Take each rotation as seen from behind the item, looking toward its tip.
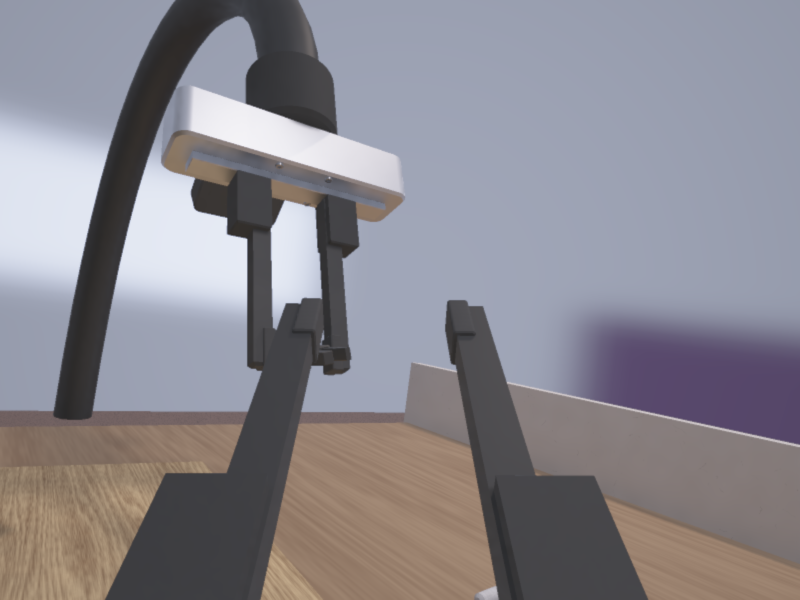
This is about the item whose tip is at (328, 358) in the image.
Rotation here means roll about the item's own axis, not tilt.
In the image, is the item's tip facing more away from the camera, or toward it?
toward
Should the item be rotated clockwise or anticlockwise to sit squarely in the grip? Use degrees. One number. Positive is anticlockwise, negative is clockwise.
+15.1
